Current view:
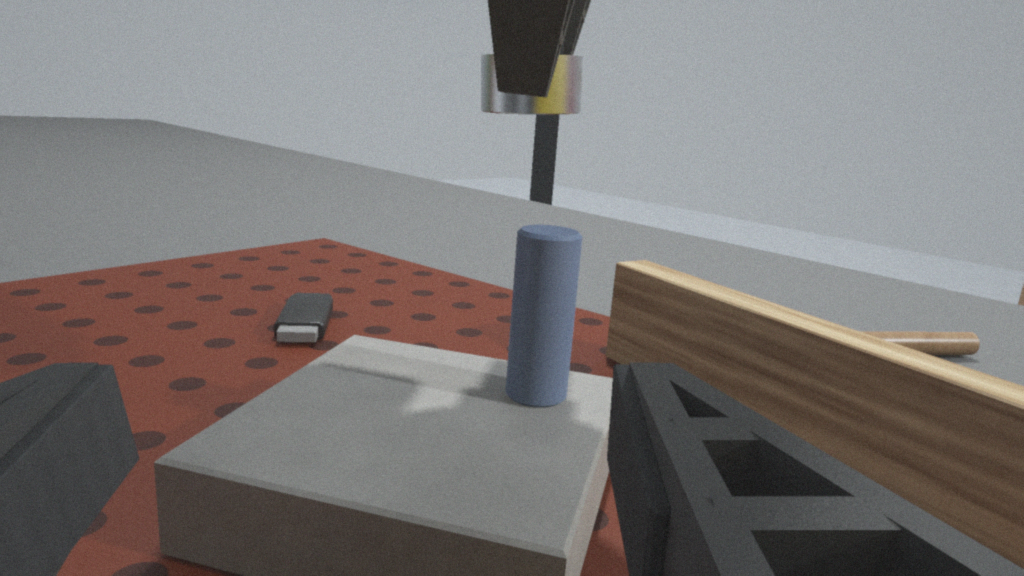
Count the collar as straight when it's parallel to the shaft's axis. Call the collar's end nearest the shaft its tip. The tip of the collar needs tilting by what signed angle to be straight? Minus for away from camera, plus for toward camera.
+2°
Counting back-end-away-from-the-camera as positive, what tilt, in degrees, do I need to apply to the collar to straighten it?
2 degrees
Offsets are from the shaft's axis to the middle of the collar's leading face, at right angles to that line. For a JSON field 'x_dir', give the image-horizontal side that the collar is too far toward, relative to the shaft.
left
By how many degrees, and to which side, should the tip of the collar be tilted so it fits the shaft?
3° to the left
